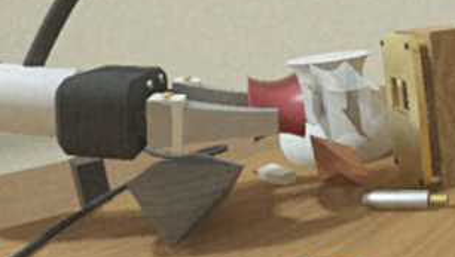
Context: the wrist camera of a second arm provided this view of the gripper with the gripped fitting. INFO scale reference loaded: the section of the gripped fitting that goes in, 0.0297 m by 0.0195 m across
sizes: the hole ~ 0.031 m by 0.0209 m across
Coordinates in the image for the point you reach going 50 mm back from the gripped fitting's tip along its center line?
(294, 104)
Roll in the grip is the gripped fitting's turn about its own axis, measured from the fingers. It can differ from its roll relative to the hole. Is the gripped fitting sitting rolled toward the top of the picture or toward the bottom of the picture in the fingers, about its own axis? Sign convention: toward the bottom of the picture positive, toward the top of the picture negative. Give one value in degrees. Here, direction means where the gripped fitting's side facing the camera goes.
9
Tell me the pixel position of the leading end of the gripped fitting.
(375, 96)
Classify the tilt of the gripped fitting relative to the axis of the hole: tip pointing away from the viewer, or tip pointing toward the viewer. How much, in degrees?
Away, 2°
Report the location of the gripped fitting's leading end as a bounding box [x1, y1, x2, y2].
[369, 79, 381, 114]
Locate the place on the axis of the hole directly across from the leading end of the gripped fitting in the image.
(375, 100)
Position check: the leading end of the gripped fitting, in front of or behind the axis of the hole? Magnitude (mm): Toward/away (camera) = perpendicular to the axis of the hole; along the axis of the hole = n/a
Unclear from this view: somewhere between 4.0 mm in front and 9.0 mm behind. I'd look again from closer, or from another side.
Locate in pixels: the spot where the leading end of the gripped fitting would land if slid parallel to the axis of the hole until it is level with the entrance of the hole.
(399, 92)
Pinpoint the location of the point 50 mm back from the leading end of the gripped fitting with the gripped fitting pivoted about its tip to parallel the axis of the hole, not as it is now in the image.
(295, 109)
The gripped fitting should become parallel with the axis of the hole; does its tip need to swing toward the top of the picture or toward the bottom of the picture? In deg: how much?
Up, 3°
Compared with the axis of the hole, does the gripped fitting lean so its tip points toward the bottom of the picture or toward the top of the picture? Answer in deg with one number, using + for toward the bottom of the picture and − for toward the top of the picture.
3
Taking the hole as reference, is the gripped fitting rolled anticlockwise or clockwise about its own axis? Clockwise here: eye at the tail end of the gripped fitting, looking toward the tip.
Clockwise
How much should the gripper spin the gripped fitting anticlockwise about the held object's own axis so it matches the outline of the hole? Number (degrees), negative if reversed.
9
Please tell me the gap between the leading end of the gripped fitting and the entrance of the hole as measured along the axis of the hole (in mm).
16.0 mm
